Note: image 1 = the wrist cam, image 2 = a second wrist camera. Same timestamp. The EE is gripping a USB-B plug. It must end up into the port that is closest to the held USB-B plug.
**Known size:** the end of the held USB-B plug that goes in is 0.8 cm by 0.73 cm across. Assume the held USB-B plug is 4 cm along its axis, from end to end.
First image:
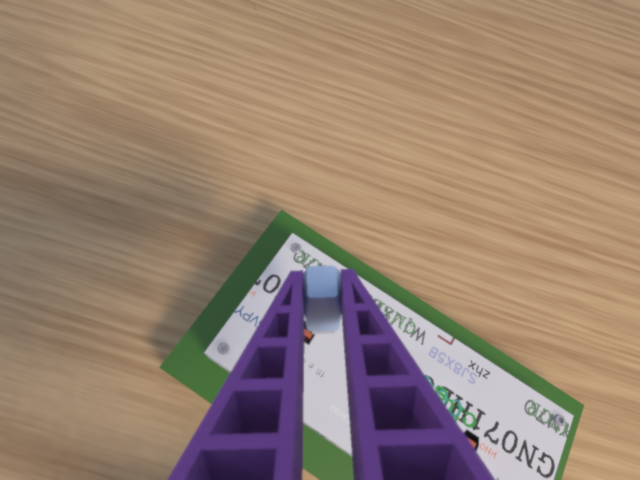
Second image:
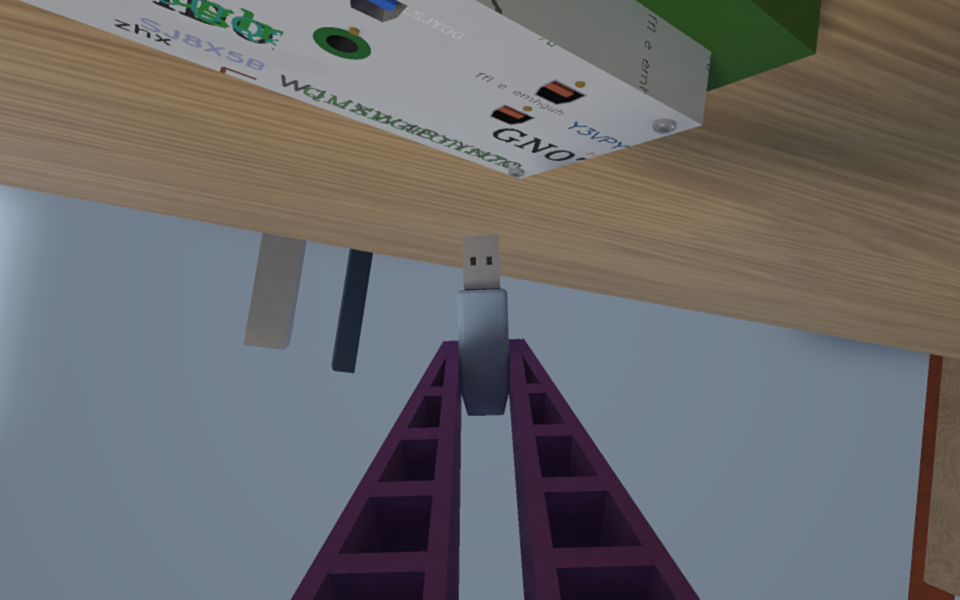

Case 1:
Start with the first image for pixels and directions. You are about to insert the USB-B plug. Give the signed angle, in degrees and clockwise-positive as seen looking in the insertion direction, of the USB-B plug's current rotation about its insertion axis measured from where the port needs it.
-33°

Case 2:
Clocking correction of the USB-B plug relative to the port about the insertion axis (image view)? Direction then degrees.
CW 33 deg

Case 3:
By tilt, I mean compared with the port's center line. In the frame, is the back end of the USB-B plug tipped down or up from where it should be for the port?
up

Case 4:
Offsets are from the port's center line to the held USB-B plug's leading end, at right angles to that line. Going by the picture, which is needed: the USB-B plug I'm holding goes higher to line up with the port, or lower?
higher

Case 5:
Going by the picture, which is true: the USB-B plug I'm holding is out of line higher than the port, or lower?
lower

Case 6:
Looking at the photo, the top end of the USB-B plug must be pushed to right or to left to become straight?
right

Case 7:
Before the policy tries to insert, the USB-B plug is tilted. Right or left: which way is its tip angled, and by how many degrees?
Right, 10 degrees

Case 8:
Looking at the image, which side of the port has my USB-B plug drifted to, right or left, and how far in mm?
Right, 2.8 mm

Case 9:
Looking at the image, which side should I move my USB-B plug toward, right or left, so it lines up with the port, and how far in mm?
Left, 2.8 mm
